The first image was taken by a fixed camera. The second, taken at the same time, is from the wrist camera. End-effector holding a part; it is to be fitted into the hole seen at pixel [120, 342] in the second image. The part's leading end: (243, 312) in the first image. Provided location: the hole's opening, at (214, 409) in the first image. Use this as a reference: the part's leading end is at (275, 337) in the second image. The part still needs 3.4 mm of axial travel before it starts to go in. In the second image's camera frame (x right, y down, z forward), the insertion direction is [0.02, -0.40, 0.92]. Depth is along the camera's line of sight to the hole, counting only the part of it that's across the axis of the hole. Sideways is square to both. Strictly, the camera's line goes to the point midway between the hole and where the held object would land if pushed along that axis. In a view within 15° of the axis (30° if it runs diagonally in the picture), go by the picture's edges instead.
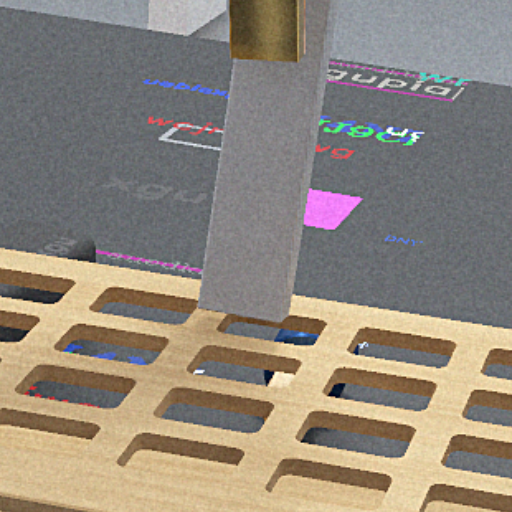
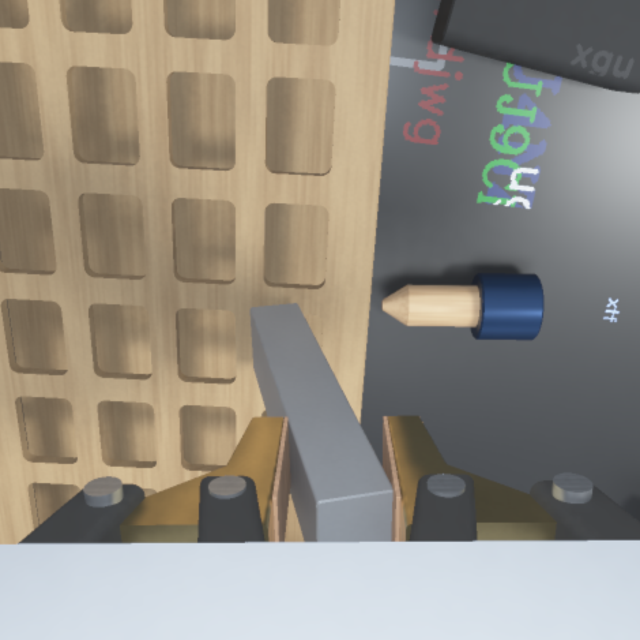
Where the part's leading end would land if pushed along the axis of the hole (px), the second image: (276, 331)
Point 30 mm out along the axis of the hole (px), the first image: (224, 242)
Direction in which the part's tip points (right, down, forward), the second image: [-0.22, -0.43, 0.88]
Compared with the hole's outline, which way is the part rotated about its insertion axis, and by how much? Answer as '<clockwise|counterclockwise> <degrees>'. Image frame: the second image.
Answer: counterclockwise 4
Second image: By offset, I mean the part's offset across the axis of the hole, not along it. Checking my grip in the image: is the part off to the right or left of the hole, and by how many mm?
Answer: Right, 30.7 mm
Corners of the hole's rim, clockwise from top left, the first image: (173, 385), (277, 402), (256, 435), (149, 416)
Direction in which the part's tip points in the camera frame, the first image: [-0.16, 0.96, 0.25]
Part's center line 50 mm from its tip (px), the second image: (325, 465)
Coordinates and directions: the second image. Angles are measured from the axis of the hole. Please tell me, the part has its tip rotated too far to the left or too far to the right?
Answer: Too far to the left.
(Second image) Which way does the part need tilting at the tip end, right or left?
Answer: Right
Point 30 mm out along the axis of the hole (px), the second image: (75, 403)
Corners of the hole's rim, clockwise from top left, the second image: (87, 302), (148, 306), (152, 380), (94, 377)
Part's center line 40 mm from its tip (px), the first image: (277, 92)
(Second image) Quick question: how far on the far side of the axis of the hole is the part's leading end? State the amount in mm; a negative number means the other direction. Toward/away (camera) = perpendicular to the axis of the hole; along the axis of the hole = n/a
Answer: -19.4
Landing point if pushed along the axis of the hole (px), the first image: (242, 329)
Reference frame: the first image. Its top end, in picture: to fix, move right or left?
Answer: left
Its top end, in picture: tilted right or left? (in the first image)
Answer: right
